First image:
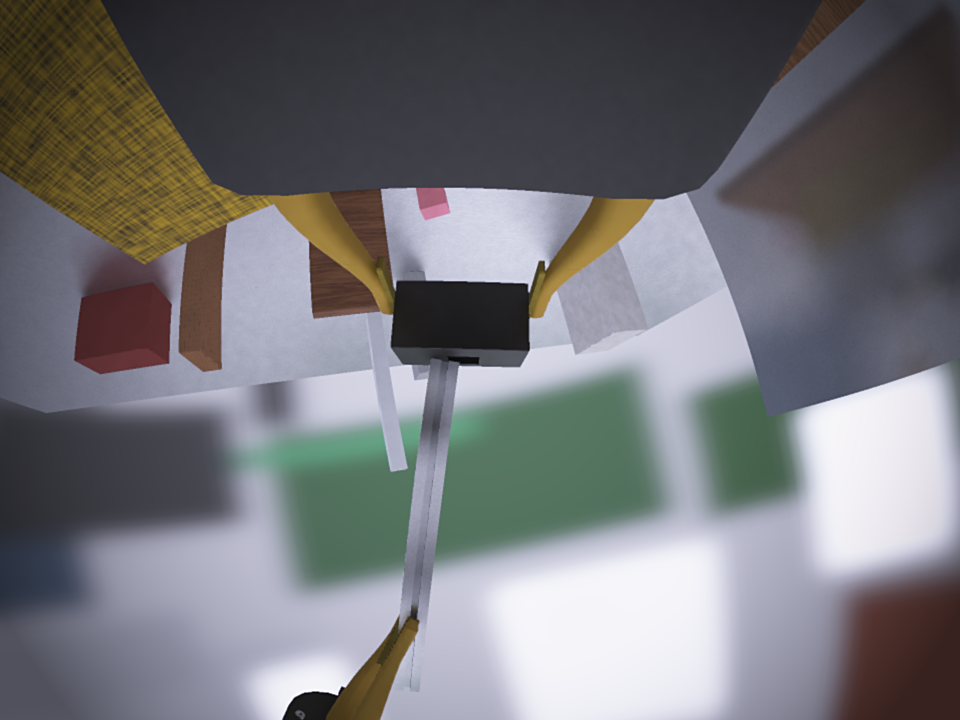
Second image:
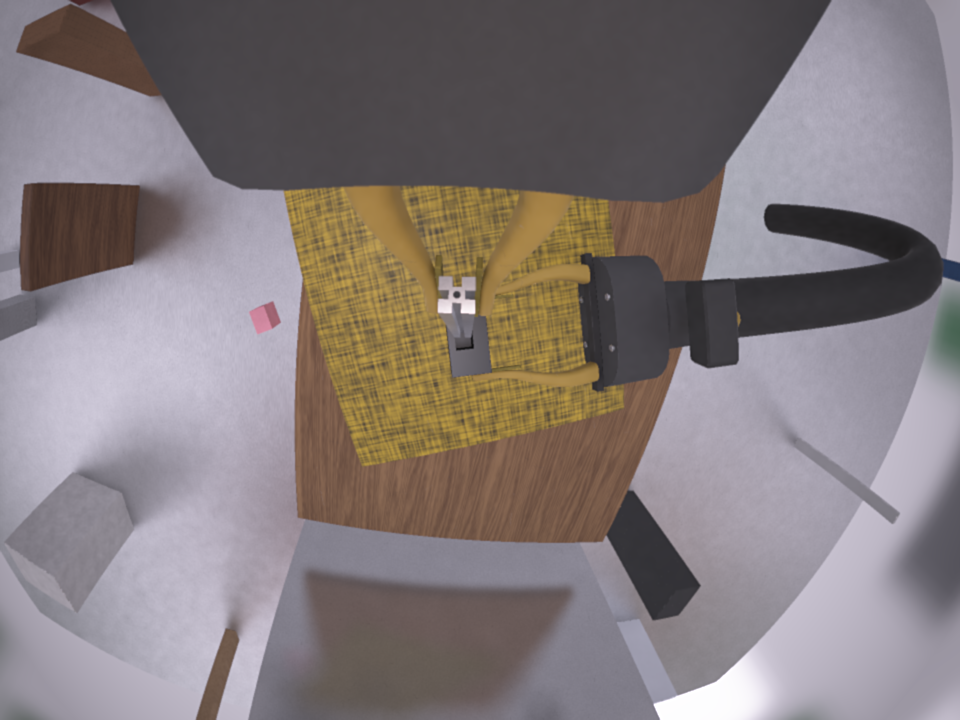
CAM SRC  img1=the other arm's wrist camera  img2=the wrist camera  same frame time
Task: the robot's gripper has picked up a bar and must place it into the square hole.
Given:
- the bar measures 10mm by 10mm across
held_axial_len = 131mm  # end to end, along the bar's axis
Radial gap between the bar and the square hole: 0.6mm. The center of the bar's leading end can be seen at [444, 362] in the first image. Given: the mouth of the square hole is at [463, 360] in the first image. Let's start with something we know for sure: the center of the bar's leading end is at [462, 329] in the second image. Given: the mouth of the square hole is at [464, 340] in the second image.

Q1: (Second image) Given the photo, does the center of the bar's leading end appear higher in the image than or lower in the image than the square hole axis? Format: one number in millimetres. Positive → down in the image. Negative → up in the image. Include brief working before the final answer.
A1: Tip at [462, 329], square hole at [464, 340]
Gap along the axis ≈ 1.0 mm
Pushed straight in, it lands at [462, 329]
Its miss has a component of 11.4 px up in the image
Scale that way ≈ 1.65 px/mm
Offset = 11.4 / 1.65 = 6.9 mm
So: -6.9
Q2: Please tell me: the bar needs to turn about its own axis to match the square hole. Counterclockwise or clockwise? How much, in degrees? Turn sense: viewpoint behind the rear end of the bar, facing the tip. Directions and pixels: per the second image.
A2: 8° counterclockwise
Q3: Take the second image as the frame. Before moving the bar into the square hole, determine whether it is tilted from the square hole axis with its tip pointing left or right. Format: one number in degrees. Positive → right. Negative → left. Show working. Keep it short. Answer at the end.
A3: Tip at [462, 329]
50 mm back along its center line: [461, 321]
If it were straight, that would be at [469, 331]
The difference has a component of 7.8 px left
At about 2.09 px/mm, that's 7.8 / 2.09 = 3.7 mm
Its rear end leans asin(3.7 / 50) = 4° that way, so its tip points right
So: 4
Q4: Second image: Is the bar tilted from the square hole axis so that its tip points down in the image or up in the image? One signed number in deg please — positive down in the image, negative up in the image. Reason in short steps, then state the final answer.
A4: Tip at [462, 329]
50 mm back along its center line: [461, 321]
If it were straight, that would be at [469, 331]
The difference has a component of 10.1 px up in the image
At about 2.09 px/mm, that's 10.1 / 2.09 = 4.8 mm
Its rear end leans asin(4.8 / 50) = 6° that way, so its tip points down in the image
So: 6
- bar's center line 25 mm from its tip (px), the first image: [434, 431]
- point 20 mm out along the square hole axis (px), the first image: [462, 415]
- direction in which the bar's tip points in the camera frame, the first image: [0.12, -0.98, 0.18]
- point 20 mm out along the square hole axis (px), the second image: [466, 342]
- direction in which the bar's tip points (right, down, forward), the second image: [-0.03, -0.01, 1.00]
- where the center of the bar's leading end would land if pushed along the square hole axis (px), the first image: [444, 359]
